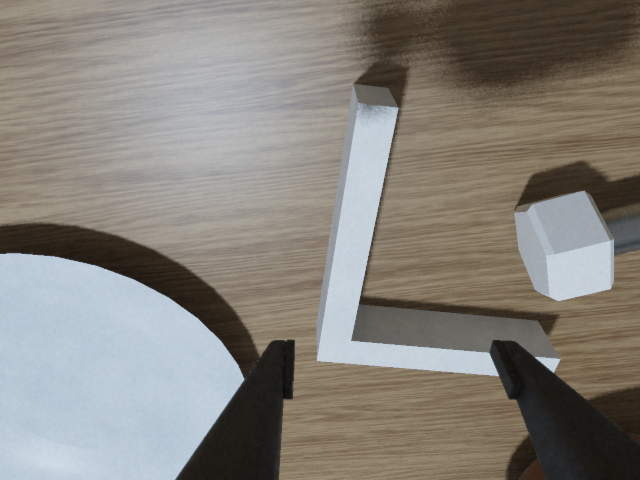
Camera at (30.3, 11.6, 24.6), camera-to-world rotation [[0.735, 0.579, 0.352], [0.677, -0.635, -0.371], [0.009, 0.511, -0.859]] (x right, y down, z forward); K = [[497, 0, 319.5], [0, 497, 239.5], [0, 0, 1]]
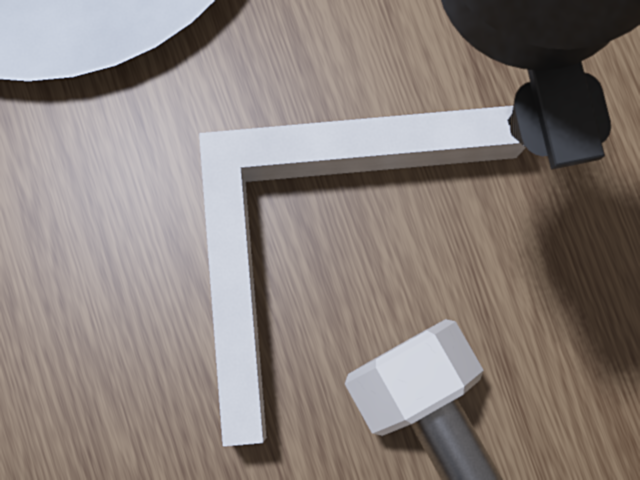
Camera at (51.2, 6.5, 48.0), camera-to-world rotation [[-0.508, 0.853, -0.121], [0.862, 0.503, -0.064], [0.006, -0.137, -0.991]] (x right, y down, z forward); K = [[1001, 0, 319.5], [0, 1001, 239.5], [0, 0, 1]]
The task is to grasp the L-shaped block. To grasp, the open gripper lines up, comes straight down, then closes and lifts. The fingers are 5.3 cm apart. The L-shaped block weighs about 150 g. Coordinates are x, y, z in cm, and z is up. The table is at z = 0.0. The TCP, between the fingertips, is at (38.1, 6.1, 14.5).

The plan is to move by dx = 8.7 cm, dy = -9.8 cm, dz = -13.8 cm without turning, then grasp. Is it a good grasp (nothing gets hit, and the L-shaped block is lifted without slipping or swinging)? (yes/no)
no
